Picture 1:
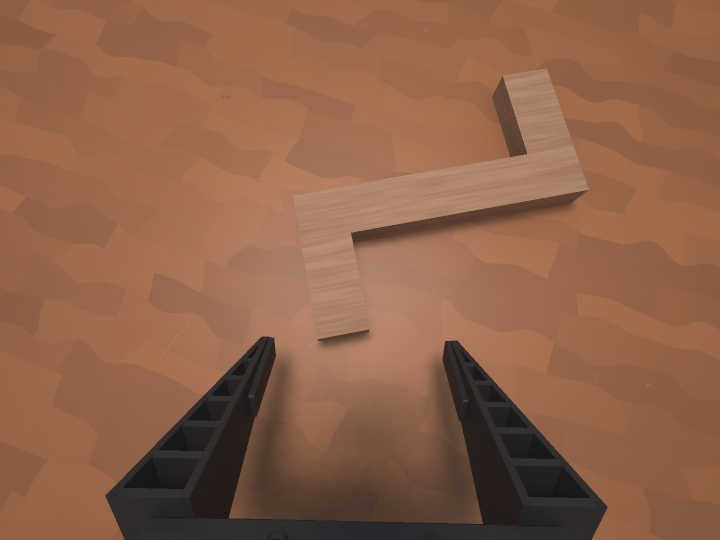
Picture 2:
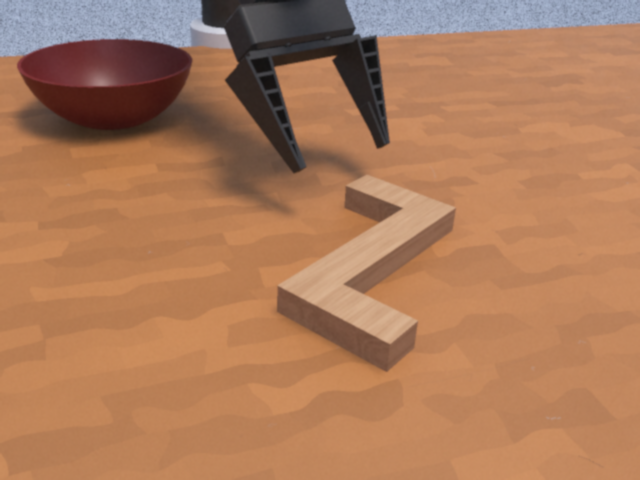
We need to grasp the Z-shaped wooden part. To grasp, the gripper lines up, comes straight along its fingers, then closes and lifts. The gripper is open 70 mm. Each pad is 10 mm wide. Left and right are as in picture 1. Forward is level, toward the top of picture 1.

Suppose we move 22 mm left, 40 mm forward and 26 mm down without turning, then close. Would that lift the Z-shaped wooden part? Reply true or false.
true

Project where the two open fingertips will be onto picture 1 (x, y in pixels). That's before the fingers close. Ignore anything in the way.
(246, 267) and (385, 270)

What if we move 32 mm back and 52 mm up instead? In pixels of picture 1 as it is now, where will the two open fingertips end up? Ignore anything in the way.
(229, 459) and (489, 465)

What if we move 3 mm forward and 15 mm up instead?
(267, 336) and (451, 340)

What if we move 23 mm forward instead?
(278, 291) and (440, 294)

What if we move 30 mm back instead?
(271, 422) and (447, 426)
